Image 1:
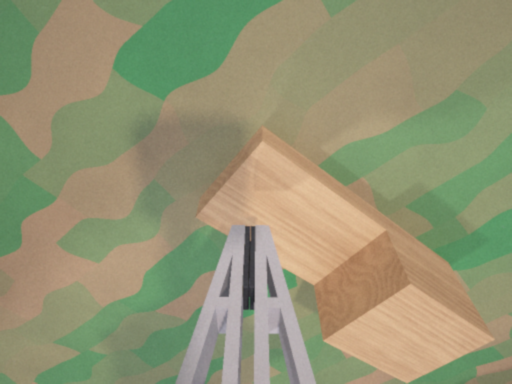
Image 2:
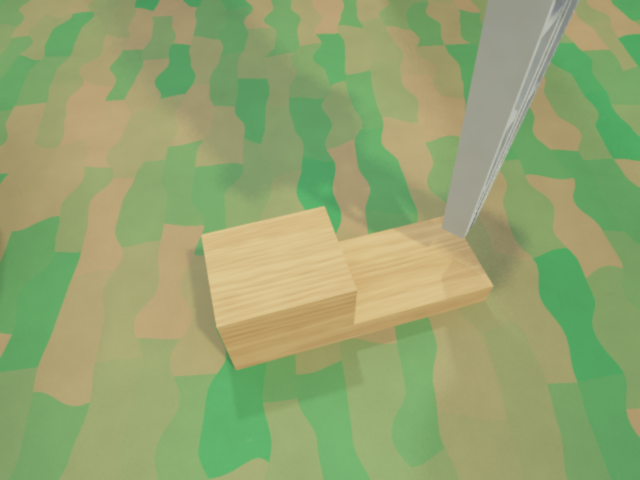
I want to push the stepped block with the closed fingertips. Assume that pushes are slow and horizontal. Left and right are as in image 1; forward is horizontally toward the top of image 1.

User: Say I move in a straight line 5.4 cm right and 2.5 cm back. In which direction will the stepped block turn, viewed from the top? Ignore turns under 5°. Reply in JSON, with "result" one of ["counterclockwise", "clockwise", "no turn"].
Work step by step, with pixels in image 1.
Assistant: The push goes from (250, 236) to (401, 290).
In image 1, it goes mostly right.
The center of mass is at (364, 274). Projected to the push's height, it's at (376, 310).
The push's line passes above the center of mass.
Pushing right, above the center of mass, turns it clockwise.
Answer: {"result": "clockwise"}

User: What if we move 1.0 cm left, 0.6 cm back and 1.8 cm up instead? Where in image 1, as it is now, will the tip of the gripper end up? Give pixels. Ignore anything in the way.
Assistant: (215, 292)
